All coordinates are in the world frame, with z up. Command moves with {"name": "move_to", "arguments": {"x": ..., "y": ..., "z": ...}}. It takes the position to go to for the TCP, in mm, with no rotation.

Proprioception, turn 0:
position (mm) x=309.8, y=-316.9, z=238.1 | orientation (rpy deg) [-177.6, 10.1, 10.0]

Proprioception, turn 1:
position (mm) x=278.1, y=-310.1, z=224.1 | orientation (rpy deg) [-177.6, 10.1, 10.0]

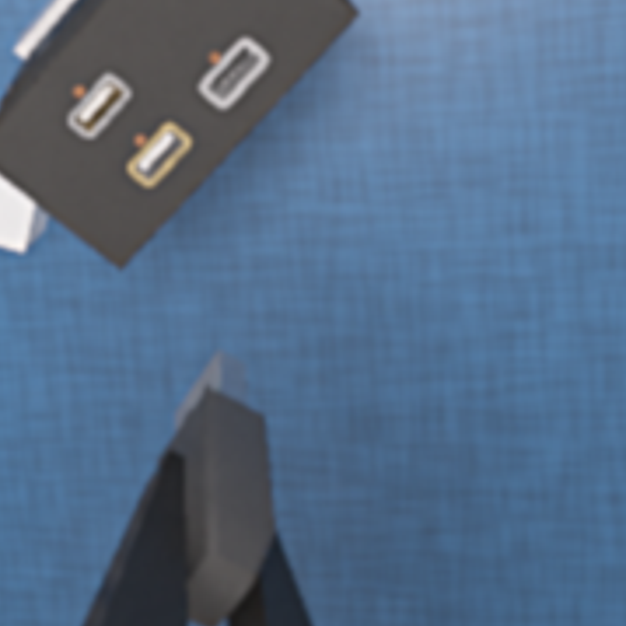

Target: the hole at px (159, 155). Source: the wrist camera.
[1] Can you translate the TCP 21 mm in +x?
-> {"name": "move_to", "arguments": {"x": 299.1, "y": -310.1, "z": 224.1}}
